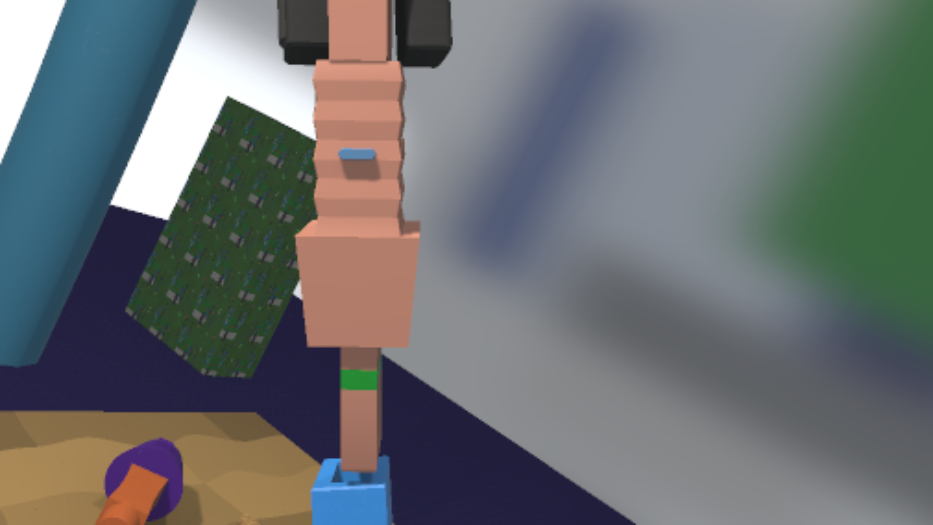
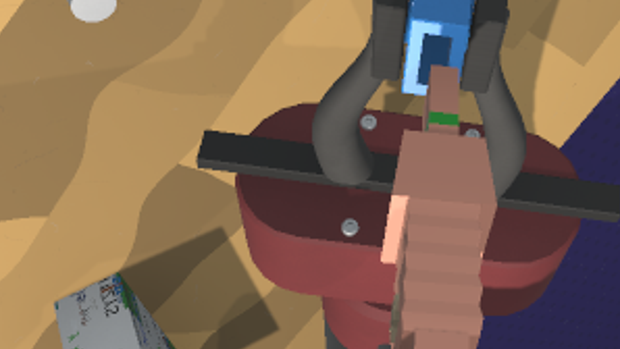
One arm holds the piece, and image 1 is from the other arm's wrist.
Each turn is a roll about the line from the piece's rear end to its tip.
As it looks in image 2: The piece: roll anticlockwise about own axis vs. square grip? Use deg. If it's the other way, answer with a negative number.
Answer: -13
